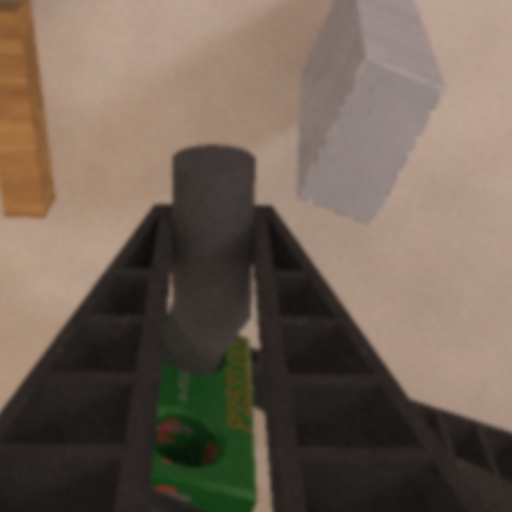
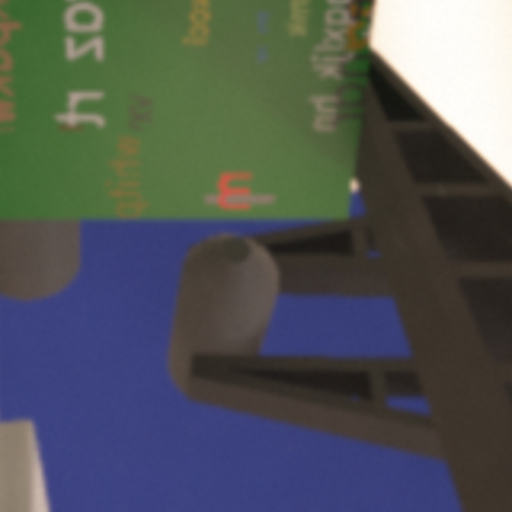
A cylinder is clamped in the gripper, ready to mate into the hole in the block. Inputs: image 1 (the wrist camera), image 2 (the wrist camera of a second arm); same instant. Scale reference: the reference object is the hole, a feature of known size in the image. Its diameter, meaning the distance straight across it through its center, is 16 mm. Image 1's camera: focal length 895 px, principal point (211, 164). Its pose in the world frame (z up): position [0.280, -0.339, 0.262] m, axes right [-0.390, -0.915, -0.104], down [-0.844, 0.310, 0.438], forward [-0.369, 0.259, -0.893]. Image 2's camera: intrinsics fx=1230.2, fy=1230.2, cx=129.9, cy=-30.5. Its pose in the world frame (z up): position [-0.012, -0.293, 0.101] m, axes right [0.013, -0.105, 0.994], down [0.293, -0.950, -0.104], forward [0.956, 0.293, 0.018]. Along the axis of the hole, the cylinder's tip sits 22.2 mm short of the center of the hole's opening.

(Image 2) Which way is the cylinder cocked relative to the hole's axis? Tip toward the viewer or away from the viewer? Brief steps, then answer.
Tip at (236, 250)
30 mm back along its center line: (217, 333)
If it were straight, that would be at (227, 377)
The difference has a component of 38.4 px away from the viewer
At about 4.78 px/mm, that's 38.4 / 4.78 = 8.0 mm
Its rear end leans asin(8.0 / 30) = 15° that way, so its tip points toward the viewer
Answer: toward
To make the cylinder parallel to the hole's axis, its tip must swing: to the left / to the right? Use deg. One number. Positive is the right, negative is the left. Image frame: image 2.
-4
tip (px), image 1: (211, 352)
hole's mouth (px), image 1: (184, 435)
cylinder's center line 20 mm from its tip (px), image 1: (212, 264)
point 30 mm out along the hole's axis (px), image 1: (225, 320)
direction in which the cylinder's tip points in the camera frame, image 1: [-0.01, 0.94, 0.35]
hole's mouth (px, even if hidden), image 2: (240, 143)
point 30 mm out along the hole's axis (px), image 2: (230, 287)
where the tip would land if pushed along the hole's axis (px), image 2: (243, 140)
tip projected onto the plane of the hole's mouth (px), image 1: (182, 436)
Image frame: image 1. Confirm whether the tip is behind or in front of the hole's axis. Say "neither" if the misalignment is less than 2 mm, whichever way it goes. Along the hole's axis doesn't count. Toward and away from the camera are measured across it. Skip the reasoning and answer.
neither
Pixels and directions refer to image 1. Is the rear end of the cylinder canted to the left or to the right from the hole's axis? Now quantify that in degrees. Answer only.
16° left
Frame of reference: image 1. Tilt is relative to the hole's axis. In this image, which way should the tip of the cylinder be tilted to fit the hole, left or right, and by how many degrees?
Left, 16 degrees
